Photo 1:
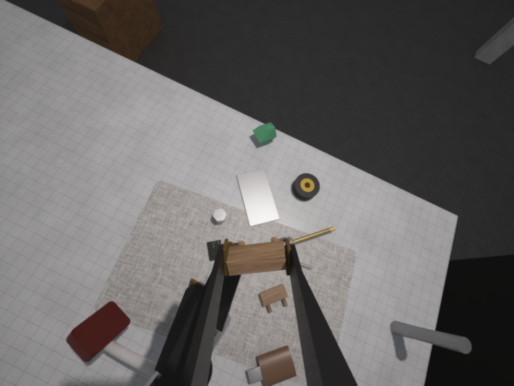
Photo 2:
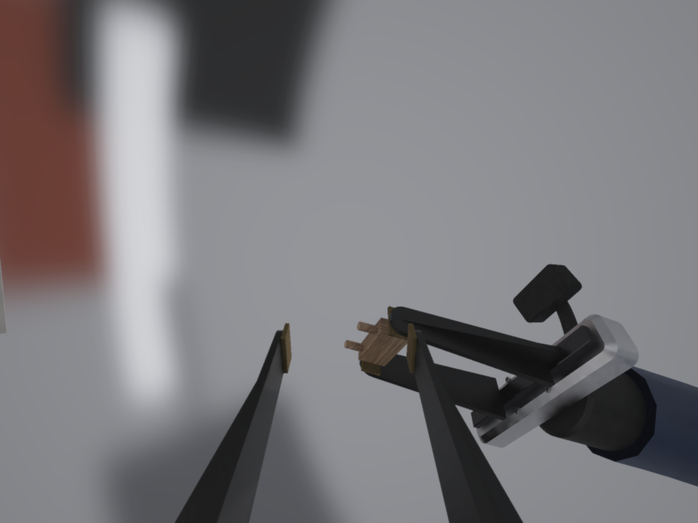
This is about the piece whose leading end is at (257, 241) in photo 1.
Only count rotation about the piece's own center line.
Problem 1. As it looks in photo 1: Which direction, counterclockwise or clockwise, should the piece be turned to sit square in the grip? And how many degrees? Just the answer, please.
9° clockwise
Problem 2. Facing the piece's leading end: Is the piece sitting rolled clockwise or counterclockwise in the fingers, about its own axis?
clockwise
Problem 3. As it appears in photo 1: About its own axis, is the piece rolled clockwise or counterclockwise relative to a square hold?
counterclockwise
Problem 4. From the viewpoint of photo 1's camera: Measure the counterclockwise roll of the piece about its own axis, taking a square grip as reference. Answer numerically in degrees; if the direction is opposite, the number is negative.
+9
